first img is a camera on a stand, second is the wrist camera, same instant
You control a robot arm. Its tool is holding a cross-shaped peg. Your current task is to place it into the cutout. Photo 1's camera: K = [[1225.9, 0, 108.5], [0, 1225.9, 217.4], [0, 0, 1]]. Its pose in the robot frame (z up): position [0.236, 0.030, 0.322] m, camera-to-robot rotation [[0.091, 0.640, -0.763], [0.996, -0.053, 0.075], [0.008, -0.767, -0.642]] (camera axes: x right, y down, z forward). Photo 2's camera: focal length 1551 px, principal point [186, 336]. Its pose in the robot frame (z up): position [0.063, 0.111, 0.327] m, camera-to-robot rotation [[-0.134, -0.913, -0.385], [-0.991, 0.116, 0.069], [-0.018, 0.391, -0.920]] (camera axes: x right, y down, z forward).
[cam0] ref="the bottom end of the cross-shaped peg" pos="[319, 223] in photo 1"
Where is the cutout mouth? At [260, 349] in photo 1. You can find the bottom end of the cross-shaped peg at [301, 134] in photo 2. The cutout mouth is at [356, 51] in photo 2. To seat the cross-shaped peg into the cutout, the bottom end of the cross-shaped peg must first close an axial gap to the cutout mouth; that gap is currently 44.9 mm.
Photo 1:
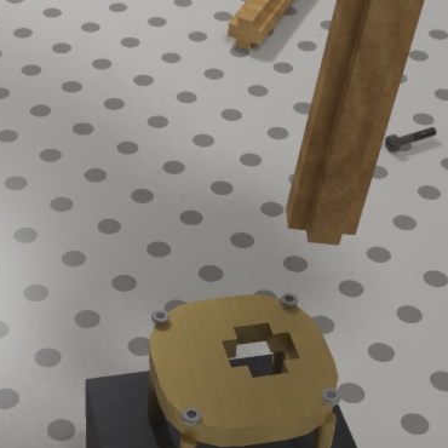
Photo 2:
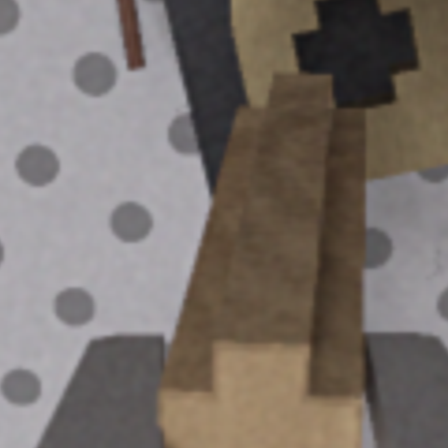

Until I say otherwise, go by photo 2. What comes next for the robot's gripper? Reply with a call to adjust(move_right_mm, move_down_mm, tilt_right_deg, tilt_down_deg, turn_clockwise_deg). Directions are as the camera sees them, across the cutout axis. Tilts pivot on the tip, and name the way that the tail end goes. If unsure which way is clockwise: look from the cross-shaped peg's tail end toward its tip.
adjust(11.1, -1.3, 5, -1, -13)
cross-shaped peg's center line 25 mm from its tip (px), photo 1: [341, 143]
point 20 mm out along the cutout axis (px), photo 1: [267, 296]
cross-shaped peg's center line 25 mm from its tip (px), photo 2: [293, 193]
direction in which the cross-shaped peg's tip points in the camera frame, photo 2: [0.11, -0.40, 0.91]
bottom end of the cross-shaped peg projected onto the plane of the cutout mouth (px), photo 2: [287, 59]
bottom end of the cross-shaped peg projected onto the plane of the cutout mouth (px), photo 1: [300, 347]

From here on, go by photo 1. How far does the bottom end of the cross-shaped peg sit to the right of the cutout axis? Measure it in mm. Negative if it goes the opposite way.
10.7

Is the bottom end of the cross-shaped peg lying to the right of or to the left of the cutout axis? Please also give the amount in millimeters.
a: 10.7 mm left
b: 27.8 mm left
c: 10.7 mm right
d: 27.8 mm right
c
